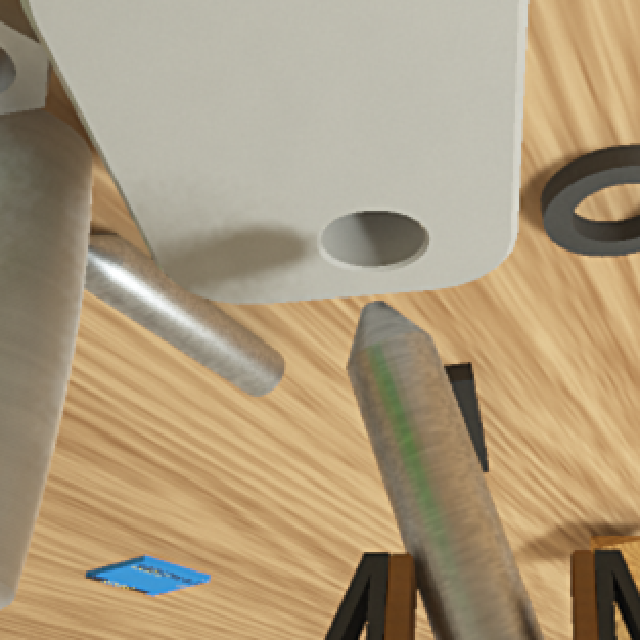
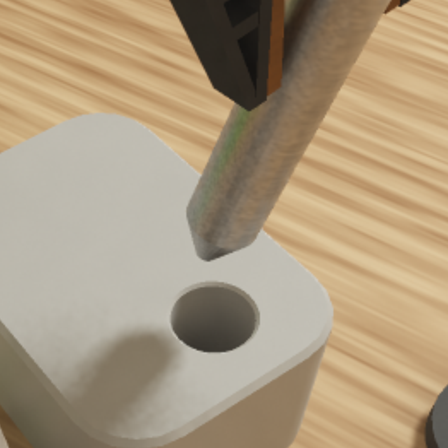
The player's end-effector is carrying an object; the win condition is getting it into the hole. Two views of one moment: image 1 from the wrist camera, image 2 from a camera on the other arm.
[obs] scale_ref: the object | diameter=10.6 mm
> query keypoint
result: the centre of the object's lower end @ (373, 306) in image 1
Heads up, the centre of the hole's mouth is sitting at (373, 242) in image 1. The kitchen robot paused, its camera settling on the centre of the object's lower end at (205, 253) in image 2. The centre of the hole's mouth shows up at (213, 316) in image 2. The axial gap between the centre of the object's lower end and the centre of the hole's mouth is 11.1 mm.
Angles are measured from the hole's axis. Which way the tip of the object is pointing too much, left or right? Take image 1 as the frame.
It points too much to the left.
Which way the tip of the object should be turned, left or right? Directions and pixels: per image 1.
It should be turned to the right.
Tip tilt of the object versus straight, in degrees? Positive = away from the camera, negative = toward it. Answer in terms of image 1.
-7°
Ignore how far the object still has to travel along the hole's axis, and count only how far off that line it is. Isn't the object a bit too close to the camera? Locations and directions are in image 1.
Yes
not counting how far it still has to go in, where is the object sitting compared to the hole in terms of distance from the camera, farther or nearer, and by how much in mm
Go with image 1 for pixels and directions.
nearer, 3.2 mm
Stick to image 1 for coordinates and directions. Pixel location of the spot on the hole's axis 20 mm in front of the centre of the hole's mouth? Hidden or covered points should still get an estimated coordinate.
(378, 385)
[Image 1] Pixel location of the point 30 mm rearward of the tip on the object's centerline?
(459, 552)
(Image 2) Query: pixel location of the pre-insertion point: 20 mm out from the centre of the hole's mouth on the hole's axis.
(225, 221)
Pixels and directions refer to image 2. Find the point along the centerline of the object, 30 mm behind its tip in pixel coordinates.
(298, 71)
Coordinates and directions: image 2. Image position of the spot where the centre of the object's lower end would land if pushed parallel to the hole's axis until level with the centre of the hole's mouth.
(199, 304)
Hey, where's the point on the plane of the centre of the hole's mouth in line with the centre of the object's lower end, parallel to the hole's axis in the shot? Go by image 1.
(370, 228)
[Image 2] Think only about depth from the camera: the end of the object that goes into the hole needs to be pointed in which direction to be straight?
Away from the camera
